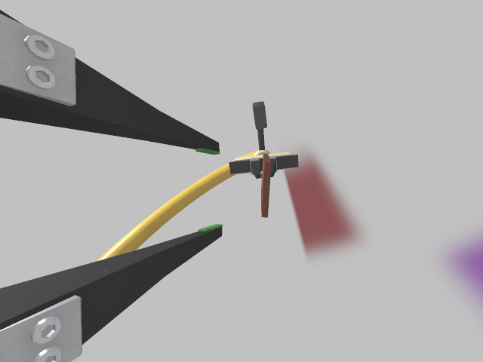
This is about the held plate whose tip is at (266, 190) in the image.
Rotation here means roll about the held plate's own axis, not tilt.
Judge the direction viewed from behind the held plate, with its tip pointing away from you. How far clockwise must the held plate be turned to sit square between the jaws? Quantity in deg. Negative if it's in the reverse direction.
8.9

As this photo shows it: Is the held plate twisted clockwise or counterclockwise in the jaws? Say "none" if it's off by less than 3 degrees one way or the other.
clockwise
